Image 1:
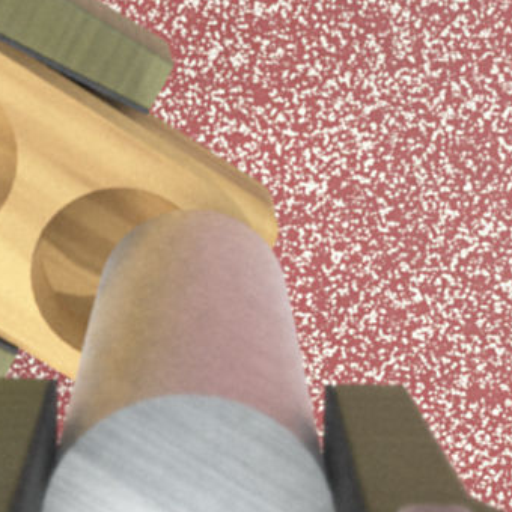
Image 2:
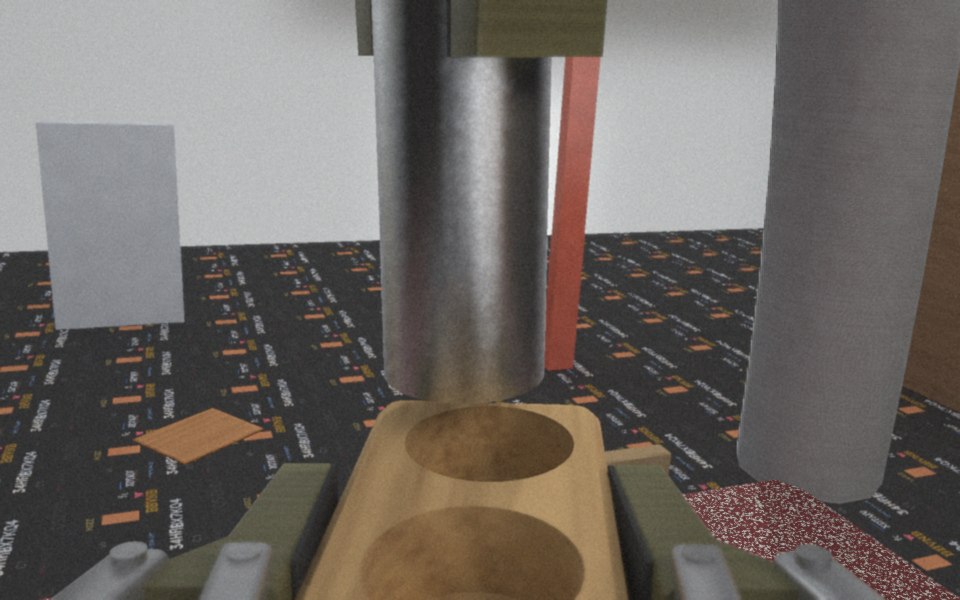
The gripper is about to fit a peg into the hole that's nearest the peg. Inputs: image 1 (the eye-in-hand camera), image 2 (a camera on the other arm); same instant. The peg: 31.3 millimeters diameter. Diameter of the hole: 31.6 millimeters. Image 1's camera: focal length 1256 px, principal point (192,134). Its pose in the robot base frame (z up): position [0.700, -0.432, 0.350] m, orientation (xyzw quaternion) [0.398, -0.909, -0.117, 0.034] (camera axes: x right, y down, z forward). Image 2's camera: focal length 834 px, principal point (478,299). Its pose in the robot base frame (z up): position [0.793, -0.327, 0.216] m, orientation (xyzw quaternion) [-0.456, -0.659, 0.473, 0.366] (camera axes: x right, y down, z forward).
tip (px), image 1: (192,300)
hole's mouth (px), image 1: (121,276)
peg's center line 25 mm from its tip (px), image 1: (191,356)
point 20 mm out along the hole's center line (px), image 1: (113,315)
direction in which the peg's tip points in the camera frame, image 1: [0.01, -0.20, 0.98]
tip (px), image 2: (464,371)
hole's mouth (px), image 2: (489,440)
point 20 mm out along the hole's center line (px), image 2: (489,339)
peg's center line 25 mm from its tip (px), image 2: (463,247)
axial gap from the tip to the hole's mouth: 9.3 mm
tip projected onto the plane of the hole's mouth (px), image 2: (464,414)
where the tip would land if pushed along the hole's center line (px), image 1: (193,283)
